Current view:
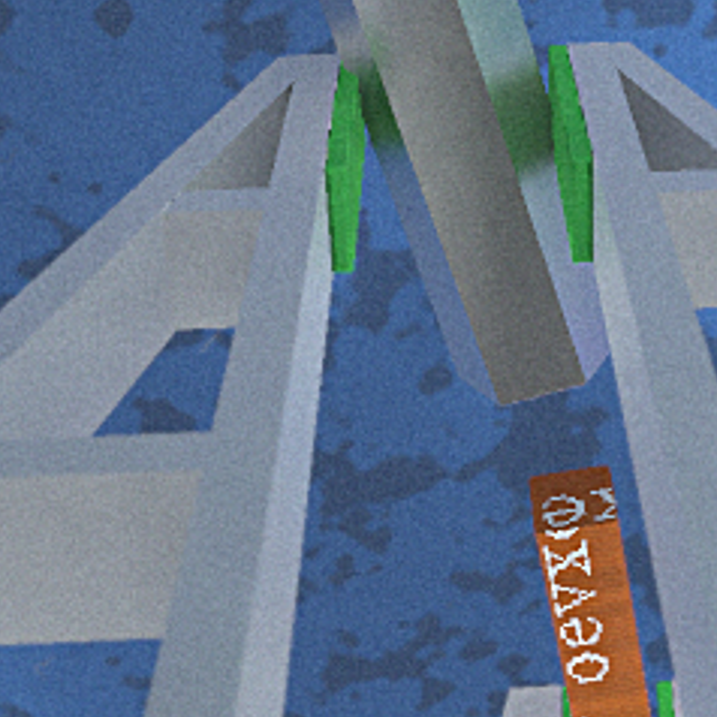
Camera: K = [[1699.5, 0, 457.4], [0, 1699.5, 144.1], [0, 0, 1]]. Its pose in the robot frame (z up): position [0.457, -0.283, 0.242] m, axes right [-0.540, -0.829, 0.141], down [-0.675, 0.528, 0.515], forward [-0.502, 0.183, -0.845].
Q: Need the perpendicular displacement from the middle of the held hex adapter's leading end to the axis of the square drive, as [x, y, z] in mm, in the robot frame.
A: [0.1, -0.1, 4.2]
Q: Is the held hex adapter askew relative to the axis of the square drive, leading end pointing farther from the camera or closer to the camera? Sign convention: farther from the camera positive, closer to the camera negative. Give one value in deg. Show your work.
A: Leading end at (542, 358)
20 mm back along its center line: (460, 122)
If it were straight, that would be at (500, 131)
The difference has a component of 20.8 px farther from the camera
At about 7.06 px/mm, that's 20.8 / 7.06 = 2.9 mm
Its tail end leans asin(2.9 / 20) = 8° that way, so its leading end points closer to the camera
Answer: -8
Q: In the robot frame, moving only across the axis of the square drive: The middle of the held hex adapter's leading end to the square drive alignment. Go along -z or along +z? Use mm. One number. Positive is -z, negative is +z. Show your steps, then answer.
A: Move right ≈ 0.3 mm, along [-0.40, -0.92, 0.07]
Move farther from the camera ≈ -4.2 mm, along [-0.06, -0.05, -1.00]
z: 0.3 × 0.07 + -4.2 × -1.0 = 4.2 mm
Answer: -4.2
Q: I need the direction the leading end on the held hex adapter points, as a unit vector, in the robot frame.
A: [-0.94, 0.27, 0.19]
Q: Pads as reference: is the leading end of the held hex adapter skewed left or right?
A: right
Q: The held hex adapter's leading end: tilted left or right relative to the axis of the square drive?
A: right
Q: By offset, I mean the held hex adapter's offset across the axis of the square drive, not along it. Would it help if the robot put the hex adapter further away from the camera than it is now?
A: No
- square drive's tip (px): (572, 498)
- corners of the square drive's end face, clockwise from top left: (528, 476), (609, 464), (618, 521), (534, 534)
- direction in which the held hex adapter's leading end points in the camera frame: [0.31, 0.88, 0.36]
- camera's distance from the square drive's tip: 13.2 cm
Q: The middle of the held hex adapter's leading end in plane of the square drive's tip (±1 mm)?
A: no
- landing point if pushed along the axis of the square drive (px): (561, 462)
